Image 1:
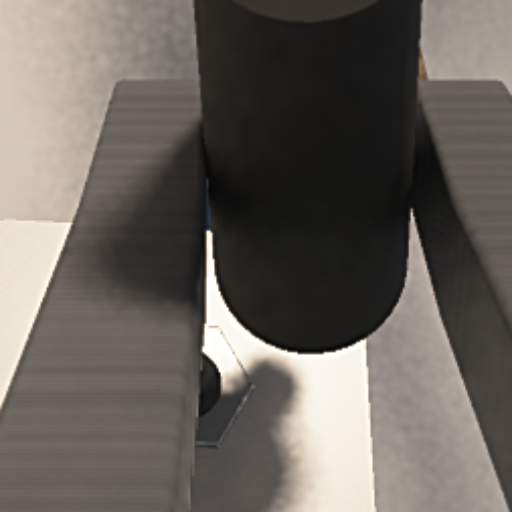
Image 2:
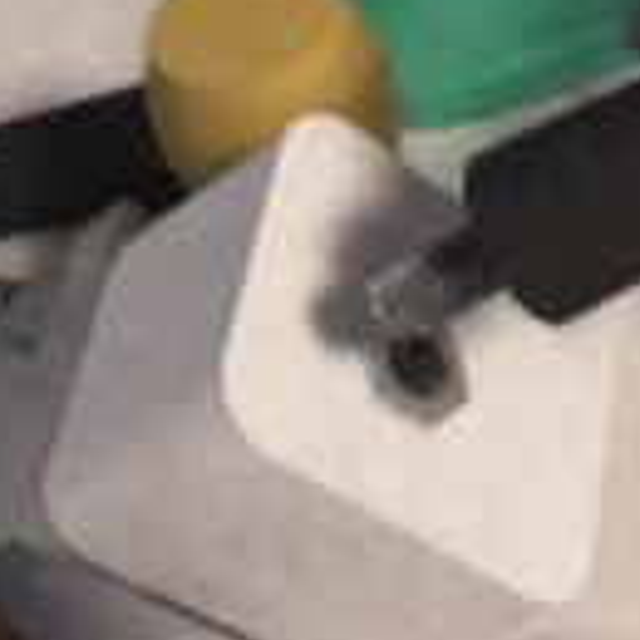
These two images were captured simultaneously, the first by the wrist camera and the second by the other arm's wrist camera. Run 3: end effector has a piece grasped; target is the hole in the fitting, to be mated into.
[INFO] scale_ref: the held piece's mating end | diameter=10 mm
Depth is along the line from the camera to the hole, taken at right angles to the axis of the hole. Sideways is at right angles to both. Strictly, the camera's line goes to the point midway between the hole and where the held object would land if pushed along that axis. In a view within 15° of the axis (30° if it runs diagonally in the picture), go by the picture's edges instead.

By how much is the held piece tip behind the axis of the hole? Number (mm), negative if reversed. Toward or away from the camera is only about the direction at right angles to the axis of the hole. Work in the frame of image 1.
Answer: 12.7
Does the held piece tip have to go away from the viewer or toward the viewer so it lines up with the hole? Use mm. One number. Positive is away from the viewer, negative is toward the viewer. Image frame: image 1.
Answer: -12.7
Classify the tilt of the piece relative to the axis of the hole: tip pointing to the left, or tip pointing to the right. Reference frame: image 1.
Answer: right
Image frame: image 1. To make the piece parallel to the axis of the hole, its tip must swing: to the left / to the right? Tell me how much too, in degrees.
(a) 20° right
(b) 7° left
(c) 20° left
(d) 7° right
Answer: b
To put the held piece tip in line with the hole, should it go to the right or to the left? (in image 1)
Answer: left
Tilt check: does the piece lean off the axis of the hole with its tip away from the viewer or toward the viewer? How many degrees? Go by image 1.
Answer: away, 13°
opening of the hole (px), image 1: (183, 382)
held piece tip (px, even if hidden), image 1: (310, 297)
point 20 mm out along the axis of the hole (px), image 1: (200, 331)
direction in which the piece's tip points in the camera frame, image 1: [0.08, 0.33, 0.94]
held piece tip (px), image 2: (391, 305)
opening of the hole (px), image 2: (417, 363)
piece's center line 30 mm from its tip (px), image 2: (585, 207)
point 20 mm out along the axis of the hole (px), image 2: (513, 307)
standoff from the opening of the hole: 15.6 mm
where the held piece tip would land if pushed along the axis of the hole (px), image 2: (315, 351)
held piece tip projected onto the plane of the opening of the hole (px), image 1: (290, 337)
